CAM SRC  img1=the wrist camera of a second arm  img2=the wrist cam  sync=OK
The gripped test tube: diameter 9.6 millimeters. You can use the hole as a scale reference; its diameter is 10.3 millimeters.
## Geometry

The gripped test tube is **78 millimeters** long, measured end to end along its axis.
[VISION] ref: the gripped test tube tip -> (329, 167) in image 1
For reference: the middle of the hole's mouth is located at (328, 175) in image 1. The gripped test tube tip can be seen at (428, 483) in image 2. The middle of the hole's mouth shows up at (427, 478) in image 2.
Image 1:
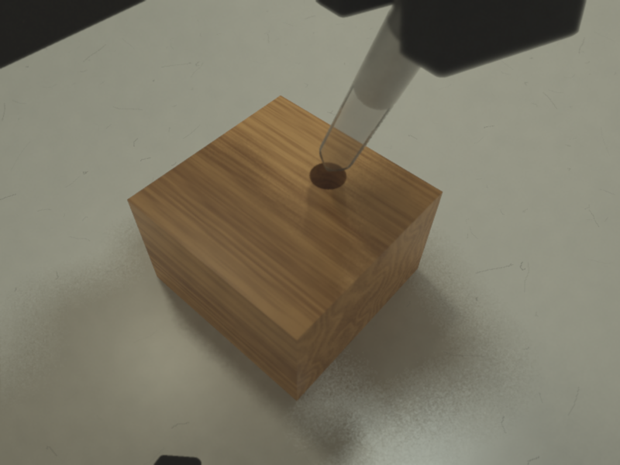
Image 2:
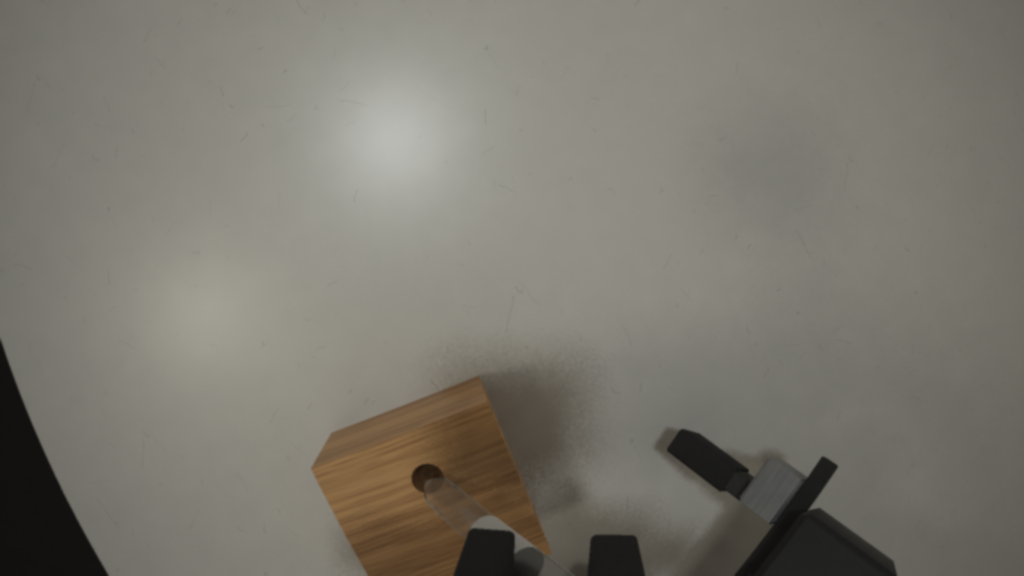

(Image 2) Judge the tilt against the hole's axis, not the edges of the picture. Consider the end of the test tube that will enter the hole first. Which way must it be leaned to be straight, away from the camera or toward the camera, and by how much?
Toward the camera, 3°

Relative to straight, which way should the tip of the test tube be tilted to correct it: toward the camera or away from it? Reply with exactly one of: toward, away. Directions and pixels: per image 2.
toward

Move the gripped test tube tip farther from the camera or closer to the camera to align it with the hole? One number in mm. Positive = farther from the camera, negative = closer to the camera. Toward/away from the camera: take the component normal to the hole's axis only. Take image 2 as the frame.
0

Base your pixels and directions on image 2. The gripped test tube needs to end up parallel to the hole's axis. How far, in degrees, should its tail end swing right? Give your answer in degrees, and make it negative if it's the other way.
-22

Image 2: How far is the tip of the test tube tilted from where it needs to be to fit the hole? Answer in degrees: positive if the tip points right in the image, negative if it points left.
-22°
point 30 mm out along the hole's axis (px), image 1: (334, 85)
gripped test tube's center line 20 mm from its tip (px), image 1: (350, 132)
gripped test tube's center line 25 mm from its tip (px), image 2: (462, 513)
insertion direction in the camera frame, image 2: [-0.12, -0.07, 0.99]
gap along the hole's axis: 4 mm
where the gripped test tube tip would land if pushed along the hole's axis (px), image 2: (428, 478)
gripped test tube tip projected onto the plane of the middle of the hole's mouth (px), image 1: (328, 176)
